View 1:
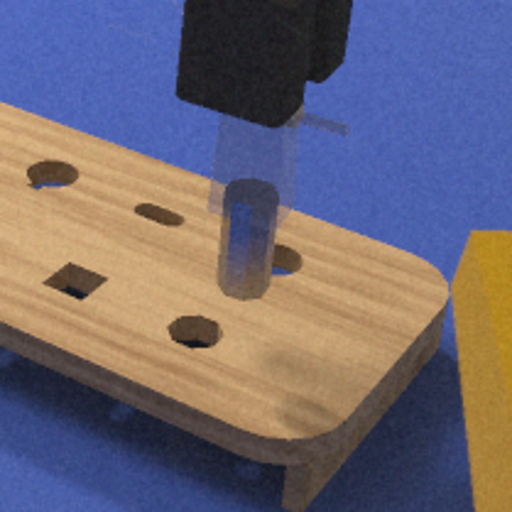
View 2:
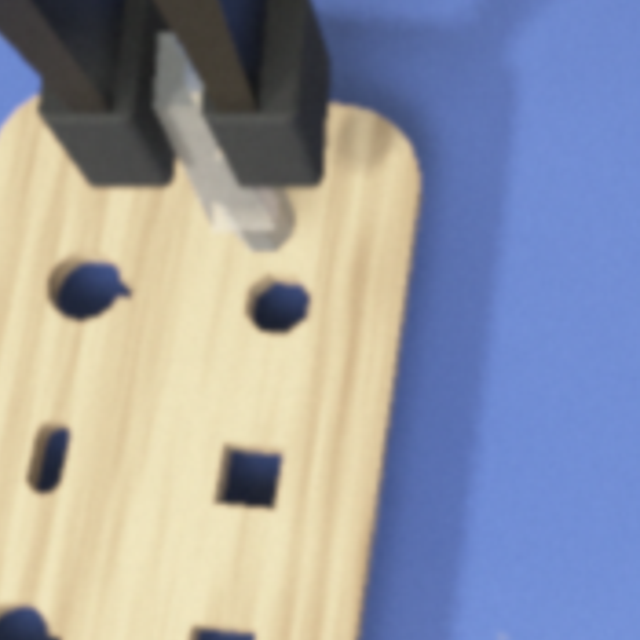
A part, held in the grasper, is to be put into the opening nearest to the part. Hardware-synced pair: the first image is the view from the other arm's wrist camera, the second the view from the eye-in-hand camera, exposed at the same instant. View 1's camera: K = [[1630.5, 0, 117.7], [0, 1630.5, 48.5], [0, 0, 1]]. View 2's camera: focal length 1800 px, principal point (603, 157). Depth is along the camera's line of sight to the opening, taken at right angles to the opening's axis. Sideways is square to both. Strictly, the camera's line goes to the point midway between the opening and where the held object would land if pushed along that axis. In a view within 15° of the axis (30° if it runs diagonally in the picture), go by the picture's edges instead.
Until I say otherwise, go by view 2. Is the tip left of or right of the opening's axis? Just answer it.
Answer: right

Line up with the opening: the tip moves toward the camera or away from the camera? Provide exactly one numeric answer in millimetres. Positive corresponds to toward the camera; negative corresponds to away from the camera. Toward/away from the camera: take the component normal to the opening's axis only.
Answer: +5.8

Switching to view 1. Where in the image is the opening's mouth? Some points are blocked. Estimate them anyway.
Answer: (195, 331)

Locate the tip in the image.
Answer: (242, 286)

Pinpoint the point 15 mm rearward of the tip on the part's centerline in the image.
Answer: (251, 199)

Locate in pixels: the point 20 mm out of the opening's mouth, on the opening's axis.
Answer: (205, 219)

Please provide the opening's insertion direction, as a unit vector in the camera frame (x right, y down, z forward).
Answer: [-0.05, 0.90, 0.44]

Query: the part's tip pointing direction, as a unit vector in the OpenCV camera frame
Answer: [-0.05, 0.90, 0.44]

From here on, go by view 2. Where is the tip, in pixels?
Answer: (266, 225)

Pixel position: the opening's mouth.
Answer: (277, 303)

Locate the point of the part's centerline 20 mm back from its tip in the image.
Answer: (236, 167)

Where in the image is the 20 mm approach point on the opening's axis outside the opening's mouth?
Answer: (248, 254)

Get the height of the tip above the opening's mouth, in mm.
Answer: 10.7

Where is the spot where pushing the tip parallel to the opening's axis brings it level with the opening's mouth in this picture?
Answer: (280, 252)

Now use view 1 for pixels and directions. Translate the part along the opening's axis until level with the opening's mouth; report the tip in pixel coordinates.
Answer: (236, 345)

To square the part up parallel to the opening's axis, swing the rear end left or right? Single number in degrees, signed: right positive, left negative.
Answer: 0
